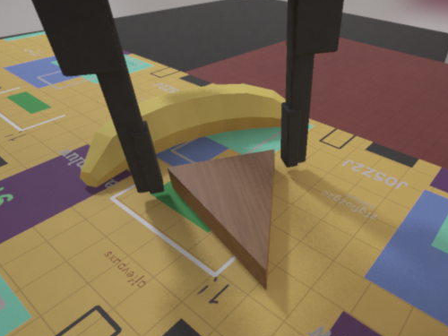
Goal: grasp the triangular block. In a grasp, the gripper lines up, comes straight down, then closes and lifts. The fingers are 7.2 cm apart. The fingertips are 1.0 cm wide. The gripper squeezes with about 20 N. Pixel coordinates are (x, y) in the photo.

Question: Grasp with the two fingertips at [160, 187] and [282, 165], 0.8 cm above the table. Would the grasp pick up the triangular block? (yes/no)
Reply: yes
